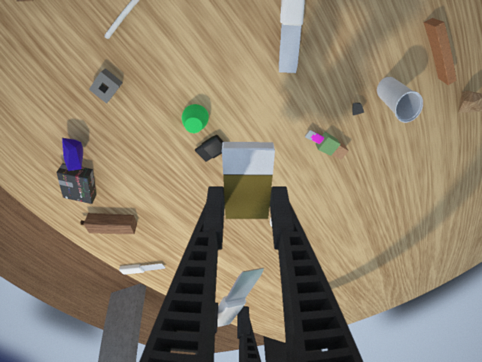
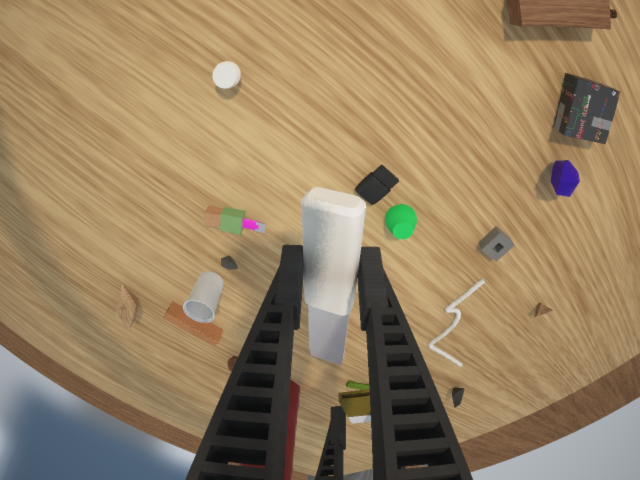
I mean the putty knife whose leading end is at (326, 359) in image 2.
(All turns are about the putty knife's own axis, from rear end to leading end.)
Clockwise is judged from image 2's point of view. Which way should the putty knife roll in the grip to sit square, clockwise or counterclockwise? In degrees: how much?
21° counterclockwise

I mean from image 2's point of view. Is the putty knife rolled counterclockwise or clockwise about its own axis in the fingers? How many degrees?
21° clockwise

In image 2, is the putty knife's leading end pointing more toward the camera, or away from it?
away

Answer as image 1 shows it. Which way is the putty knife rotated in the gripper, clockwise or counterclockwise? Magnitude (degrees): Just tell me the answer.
21° counterclockwise
